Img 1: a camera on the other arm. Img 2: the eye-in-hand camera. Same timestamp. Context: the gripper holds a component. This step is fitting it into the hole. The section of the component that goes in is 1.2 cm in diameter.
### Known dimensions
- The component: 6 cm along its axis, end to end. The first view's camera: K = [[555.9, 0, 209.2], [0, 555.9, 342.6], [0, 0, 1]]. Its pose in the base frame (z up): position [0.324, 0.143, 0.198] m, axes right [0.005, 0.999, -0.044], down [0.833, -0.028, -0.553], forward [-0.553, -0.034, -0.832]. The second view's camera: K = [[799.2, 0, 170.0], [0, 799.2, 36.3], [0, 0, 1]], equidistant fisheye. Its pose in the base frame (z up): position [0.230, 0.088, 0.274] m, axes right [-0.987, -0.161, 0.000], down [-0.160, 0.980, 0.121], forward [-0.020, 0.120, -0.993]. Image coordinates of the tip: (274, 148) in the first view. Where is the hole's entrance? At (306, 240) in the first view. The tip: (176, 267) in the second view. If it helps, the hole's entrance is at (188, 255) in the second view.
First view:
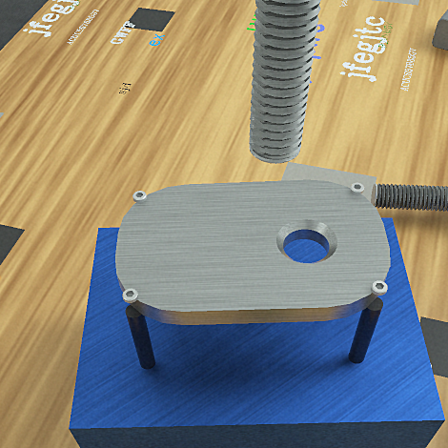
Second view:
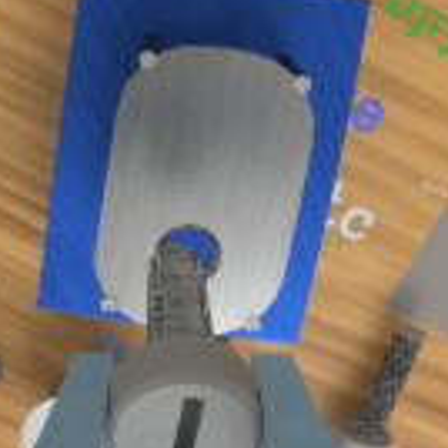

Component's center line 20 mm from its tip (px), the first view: (282, 61)
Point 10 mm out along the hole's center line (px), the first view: (310, 214)
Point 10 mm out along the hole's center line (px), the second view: (189, 270)
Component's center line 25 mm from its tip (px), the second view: (179, 324)
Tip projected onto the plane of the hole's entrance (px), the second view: (175, 211)
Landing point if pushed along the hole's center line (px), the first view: (267, 256)
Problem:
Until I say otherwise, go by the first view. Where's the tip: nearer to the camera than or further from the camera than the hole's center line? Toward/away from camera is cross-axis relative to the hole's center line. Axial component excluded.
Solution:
Nearer
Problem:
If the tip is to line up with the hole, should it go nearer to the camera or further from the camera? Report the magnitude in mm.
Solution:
Further, 7 mm
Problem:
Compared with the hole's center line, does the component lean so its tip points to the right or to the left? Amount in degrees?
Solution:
Left, 1.4°
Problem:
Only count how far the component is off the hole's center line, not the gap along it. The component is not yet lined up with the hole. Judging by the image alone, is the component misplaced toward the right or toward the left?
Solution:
Toward the left
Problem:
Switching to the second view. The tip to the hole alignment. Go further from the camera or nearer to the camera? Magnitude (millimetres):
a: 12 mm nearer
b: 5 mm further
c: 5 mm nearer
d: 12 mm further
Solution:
d
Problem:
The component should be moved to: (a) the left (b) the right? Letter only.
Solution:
b
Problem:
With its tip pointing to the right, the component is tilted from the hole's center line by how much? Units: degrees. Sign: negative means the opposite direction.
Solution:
-0.7
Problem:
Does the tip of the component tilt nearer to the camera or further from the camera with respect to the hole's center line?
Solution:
Nearer
